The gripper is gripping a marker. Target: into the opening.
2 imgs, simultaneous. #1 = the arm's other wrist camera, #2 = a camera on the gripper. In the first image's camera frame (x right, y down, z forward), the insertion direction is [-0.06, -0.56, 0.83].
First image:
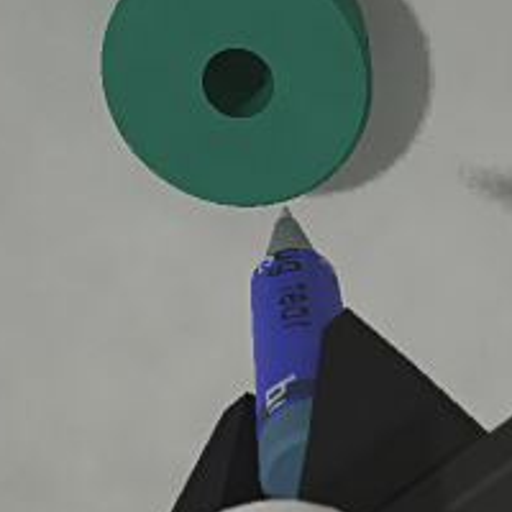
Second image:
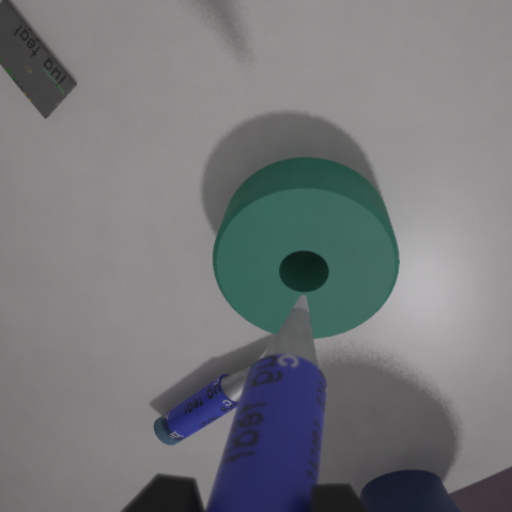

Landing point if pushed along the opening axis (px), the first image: (290, 137)
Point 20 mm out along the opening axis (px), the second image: (302, 306)
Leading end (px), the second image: (303, 297)
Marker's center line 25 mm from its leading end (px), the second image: (291, 359)
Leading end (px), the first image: (284, 209)
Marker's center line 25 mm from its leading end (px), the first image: (291, 266)
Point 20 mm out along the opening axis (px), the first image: (230, 114)
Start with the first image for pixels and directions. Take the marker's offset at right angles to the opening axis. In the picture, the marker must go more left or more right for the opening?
More left
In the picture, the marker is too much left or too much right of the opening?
Too much right
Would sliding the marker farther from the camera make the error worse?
Yes
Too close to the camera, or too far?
Too far.
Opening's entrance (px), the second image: (303, 271)
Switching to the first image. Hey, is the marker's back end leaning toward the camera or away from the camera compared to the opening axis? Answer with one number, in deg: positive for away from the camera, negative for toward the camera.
-2
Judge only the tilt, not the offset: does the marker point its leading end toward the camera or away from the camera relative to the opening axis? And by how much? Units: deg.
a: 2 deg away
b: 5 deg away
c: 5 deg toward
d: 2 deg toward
a
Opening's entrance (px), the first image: (238, 83)
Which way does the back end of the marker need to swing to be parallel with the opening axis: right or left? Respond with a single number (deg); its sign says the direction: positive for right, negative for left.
-5
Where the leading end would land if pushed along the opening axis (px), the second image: (305, 225)
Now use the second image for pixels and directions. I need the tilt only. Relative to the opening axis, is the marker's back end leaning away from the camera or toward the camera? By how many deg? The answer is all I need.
3 deg toward
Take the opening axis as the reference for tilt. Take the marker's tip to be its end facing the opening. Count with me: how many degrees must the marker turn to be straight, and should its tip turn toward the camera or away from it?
3 degrees, toward the camera.
